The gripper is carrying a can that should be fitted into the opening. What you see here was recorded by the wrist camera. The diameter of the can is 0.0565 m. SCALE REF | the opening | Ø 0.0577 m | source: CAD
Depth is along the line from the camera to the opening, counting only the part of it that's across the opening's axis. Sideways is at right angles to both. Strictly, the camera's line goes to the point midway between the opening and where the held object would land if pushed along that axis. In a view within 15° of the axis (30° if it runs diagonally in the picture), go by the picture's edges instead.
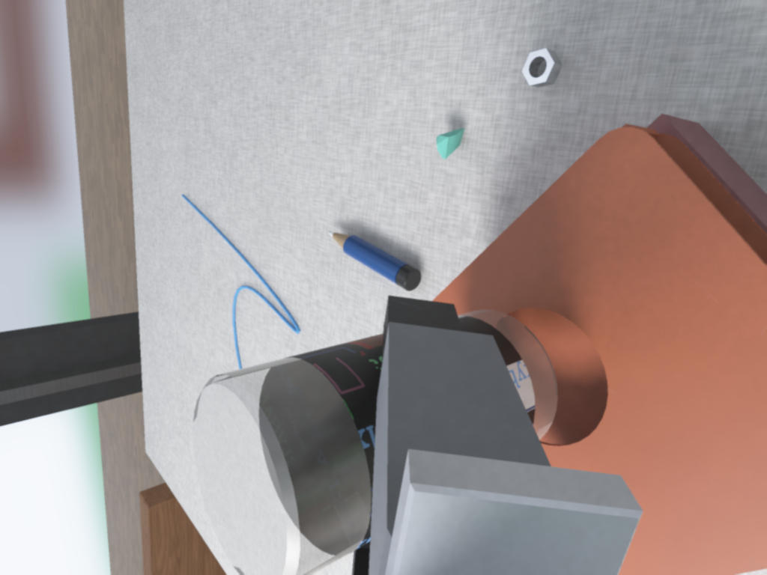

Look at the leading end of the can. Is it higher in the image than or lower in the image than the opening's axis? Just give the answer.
higher

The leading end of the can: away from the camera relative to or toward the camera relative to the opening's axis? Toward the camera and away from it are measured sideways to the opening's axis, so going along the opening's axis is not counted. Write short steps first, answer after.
Leading end at [495, 378], opening at [538, 376]
Gap along the axis ≈ 17.7 mm
Pushed straight in, it lands at [520, 368]
Its miss has a component of 12.3 px away from the camera
Scale that way ≈ 1.96 px/mm
Offset = 12.3 / 1.96 = 6.3 mm
Answer: away
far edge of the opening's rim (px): [489, 396]
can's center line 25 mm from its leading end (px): [455, 394]
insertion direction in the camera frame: [0.74, -0.13, 0.66]
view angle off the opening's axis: 36 degrees
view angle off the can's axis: 40 degrees
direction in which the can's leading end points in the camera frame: [0.74, -0.13, 0.66]
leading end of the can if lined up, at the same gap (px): [514, 387]
